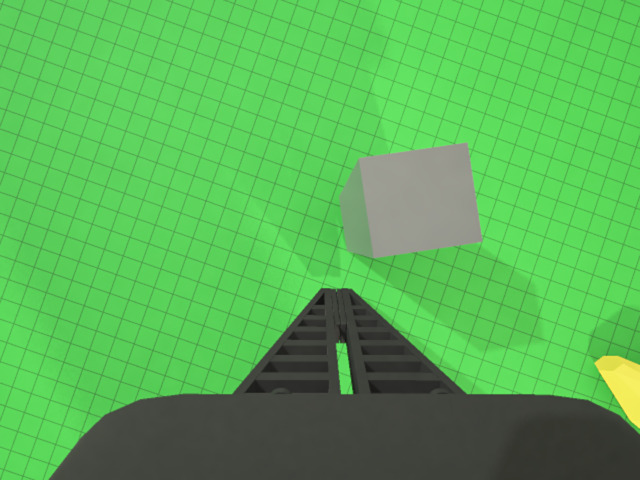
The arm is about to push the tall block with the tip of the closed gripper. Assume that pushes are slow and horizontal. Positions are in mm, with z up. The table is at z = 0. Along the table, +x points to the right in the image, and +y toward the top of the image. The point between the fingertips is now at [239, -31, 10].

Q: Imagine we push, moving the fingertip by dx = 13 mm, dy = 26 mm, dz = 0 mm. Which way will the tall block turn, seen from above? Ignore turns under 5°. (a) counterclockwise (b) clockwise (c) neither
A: b
